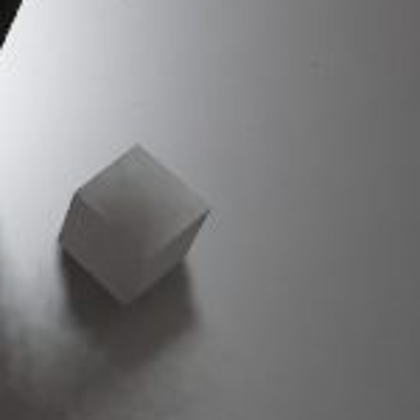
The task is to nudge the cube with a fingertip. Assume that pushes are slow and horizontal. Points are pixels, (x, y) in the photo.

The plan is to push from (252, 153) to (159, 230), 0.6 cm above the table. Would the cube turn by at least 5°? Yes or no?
Yes

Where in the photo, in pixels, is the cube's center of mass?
(131, 224)

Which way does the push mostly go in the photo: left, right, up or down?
left
